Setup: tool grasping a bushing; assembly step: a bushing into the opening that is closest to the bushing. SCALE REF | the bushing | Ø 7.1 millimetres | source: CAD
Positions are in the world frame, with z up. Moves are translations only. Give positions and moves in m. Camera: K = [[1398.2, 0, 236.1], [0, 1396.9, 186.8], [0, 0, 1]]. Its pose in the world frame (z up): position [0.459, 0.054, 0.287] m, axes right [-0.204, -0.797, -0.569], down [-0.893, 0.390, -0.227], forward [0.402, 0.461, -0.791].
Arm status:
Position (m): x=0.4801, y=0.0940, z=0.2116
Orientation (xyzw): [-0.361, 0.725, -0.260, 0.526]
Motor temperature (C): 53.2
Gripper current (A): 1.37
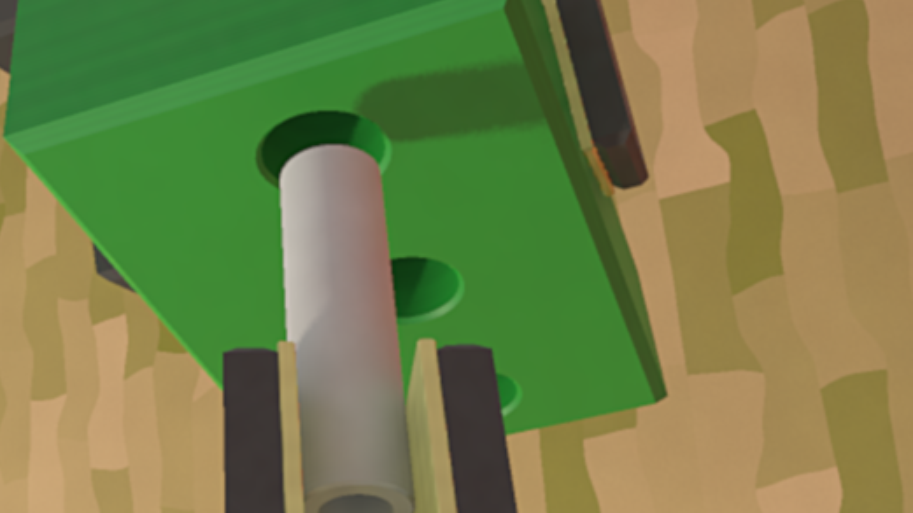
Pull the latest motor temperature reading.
53.2 C
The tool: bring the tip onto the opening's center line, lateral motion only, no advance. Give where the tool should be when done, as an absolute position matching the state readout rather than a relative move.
x=0.4791, y=0.0965, z=0.2084
